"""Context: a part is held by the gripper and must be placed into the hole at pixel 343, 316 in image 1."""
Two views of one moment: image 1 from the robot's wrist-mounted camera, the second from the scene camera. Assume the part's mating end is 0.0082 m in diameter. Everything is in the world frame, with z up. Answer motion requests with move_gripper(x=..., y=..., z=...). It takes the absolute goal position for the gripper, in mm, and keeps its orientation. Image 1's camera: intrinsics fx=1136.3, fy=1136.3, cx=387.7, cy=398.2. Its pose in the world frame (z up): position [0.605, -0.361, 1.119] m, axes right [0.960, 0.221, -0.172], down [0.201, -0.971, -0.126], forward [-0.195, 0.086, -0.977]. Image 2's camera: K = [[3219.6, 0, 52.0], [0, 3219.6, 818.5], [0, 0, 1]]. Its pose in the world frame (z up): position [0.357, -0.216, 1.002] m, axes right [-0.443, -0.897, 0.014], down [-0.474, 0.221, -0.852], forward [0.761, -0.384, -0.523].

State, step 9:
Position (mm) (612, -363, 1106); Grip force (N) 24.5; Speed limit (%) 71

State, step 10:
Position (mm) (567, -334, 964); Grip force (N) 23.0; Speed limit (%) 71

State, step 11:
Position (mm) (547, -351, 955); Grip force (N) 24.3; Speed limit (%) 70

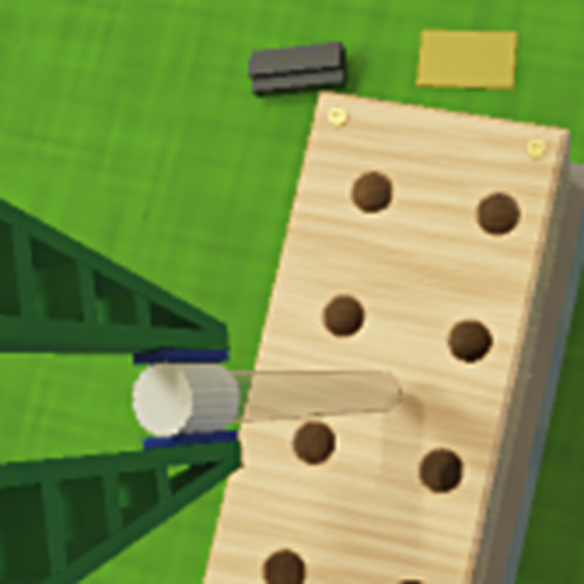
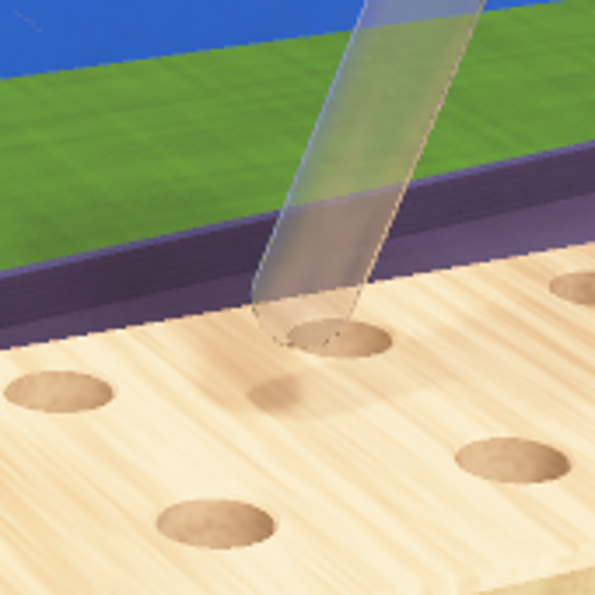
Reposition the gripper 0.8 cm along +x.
move_gripper(x=555, y=-351, z=955)
